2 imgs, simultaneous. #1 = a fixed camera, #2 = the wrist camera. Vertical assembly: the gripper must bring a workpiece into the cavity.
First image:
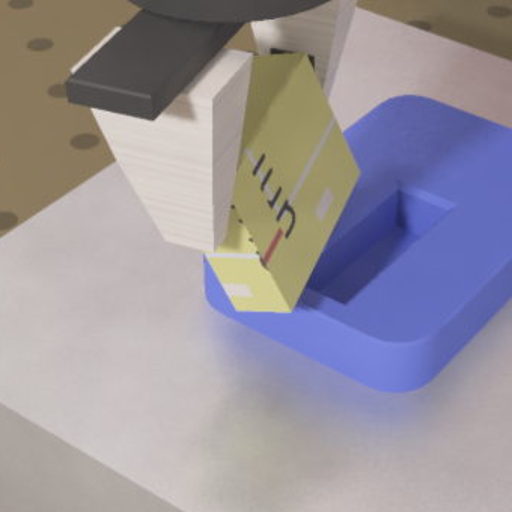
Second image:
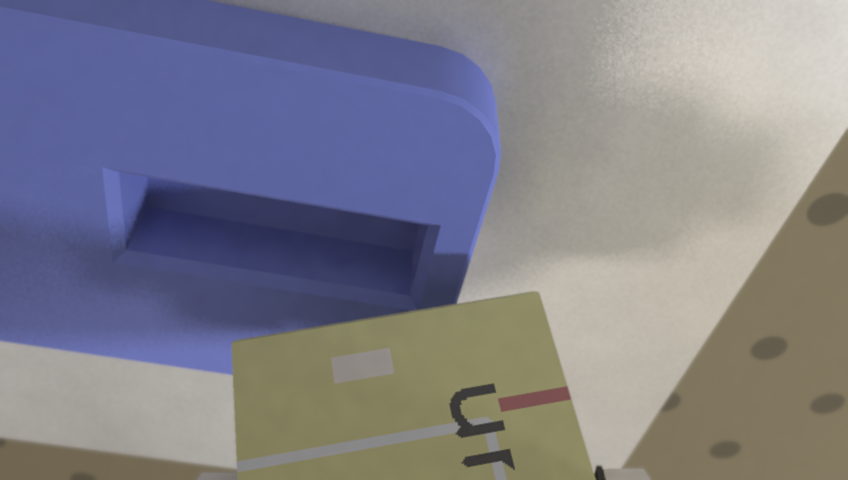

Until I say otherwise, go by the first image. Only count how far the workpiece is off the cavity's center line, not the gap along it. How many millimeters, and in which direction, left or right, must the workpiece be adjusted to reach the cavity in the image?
18 mm, right
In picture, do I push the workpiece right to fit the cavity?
Yes
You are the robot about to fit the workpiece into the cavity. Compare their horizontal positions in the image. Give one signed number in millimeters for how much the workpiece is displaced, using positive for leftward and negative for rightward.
+18 mm
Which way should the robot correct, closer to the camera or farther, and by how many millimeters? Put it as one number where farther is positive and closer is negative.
+14 mm
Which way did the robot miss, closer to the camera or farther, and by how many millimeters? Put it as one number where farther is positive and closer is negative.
-14 mm
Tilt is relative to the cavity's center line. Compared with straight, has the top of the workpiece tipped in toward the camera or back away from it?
It has tipped 4 degrees in toward the camera.
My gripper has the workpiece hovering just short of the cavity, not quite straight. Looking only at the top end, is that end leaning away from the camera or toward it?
Toward the camera.
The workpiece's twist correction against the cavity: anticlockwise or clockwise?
The twist correction is clockwise.
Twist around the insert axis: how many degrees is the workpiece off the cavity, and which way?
13°, counterclockwise
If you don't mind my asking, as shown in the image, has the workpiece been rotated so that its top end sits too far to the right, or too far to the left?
Its top end sits 21° too far to the left.
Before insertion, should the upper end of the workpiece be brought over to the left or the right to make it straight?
right
